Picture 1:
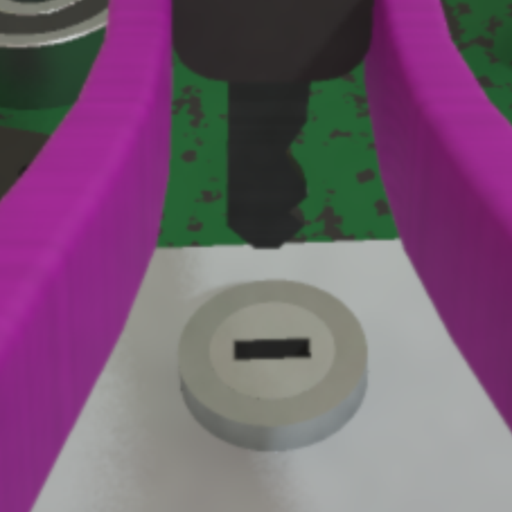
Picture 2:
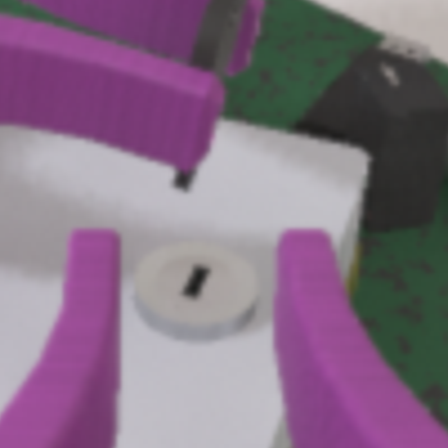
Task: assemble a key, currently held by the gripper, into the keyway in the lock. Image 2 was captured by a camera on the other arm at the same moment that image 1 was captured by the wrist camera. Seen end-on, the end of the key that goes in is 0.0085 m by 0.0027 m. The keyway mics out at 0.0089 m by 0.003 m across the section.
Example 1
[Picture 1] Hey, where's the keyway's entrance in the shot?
[272, 349]
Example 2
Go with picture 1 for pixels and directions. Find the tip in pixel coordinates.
[266, 241]
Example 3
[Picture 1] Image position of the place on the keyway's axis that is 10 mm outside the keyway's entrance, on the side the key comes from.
[268, 288]
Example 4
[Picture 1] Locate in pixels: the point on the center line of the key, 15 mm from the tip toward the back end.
[268, 123]
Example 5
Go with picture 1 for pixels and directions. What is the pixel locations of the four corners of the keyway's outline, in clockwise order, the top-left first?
[233, 340], [309, 338], [310, 358], [233, 360]
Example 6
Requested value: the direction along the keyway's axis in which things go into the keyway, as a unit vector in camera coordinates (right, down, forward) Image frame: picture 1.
[0.07, 0.84, 0.53]
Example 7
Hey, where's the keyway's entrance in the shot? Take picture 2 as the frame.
[196, 281]
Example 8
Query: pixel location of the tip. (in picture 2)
[183, 186]
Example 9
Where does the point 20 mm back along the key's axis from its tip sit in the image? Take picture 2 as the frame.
[203, 96]
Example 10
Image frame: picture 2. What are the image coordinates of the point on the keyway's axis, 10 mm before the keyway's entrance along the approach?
[199, 238]
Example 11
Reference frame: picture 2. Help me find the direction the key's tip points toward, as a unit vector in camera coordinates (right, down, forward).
[-0.14, 0.72, 0.68]
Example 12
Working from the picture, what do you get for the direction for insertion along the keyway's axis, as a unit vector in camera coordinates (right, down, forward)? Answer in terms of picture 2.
[-0.03, 0.80, 0.61]
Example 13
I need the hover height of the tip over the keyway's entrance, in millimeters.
20.6
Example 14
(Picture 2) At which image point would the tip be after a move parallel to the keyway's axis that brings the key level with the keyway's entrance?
[177, 278]
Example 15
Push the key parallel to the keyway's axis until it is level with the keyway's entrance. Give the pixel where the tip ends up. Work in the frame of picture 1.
[274, 372]
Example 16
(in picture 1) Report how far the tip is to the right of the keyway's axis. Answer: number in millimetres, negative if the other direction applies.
0.1
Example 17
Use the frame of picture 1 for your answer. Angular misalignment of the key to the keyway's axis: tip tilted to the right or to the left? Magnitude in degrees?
4 deg left
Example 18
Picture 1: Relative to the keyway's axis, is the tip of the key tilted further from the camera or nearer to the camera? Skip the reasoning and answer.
Nearer
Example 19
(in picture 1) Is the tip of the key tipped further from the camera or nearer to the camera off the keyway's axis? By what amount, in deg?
8 deg nearer
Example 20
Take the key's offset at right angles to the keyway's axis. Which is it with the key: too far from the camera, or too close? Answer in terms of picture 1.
Too close to the camera, 3.5 mm.
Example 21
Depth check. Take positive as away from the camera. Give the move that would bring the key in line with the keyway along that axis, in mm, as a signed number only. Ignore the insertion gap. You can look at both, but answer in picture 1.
+3.5
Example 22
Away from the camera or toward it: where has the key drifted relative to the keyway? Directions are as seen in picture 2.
Away from it
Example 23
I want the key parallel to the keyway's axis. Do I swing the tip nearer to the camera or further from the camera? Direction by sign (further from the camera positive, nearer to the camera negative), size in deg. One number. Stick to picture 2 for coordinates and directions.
-6
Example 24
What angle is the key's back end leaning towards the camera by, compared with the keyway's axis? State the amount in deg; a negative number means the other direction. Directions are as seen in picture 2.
6
